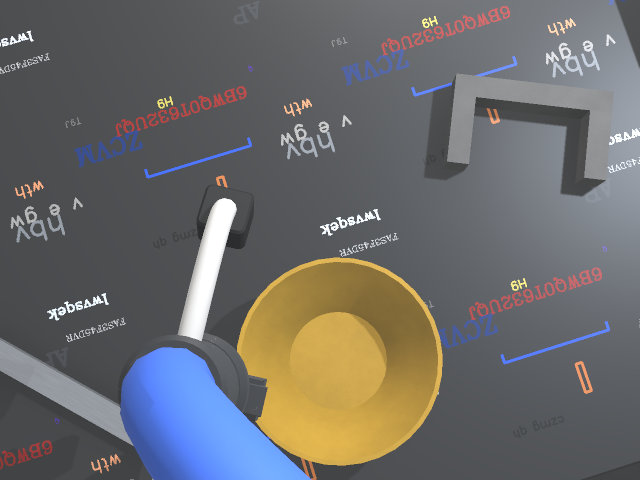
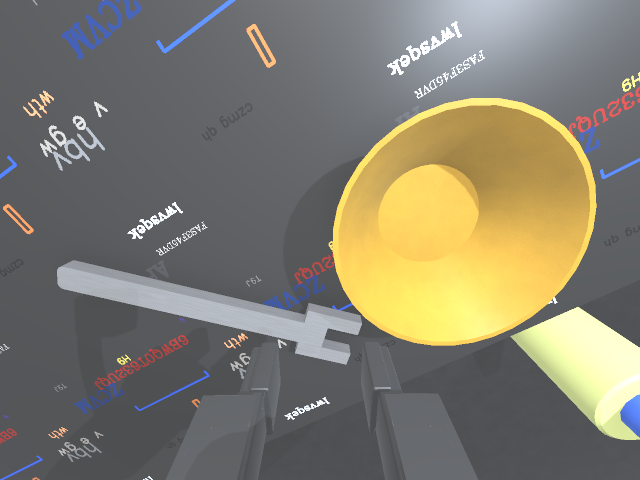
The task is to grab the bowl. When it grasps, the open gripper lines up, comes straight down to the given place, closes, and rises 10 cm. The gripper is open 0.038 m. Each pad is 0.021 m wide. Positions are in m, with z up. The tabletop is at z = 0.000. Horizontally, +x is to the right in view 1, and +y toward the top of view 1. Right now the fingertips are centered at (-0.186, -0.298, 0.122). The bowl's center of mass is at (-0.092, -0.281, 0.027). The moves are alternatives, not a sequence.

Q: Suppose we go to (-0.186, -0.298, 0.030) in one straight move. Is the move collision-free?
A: No.

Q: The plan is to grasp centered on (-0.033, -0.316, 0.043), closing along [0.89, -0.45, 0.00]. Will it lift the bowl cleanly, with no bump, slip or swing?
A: No

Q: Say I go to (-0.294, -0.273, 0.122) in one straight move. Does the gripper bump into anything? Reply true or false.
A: false

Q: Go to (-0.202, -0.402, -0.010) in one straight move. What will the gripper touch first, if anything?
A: The wrench

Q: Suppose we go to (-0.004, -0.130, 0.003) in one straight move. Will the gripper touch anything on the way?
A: Yes
